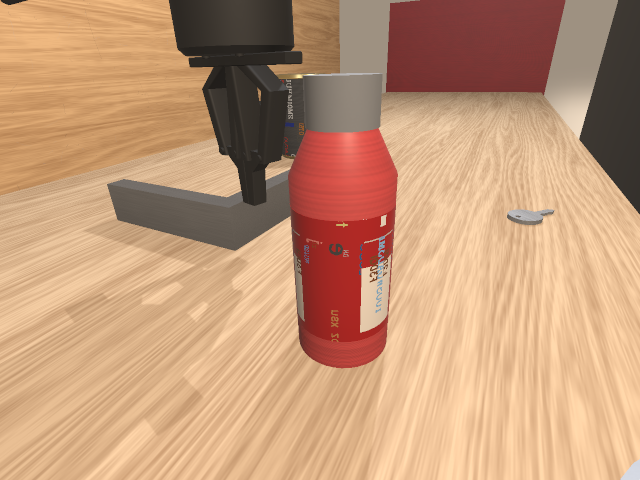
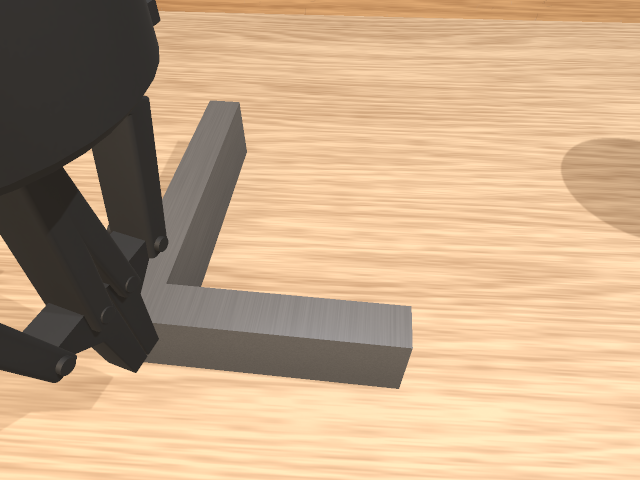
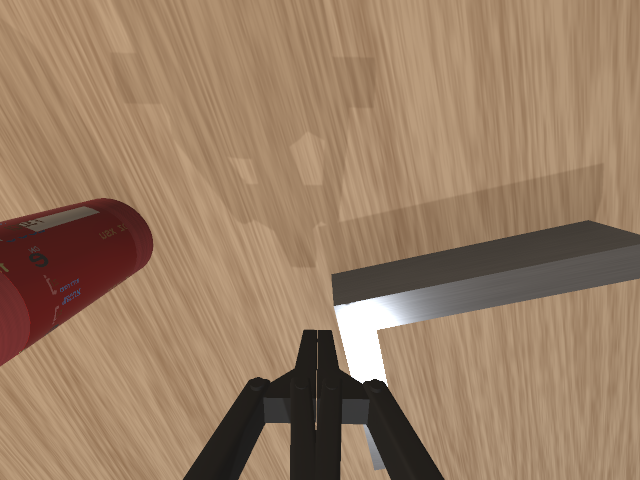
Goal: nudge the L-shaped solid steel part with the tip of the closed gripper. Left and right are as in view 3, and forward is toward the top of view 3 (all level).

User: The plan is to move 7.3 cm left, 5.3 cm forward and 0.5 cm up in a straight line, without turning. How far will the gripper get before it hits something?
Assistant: About 7.5 cm
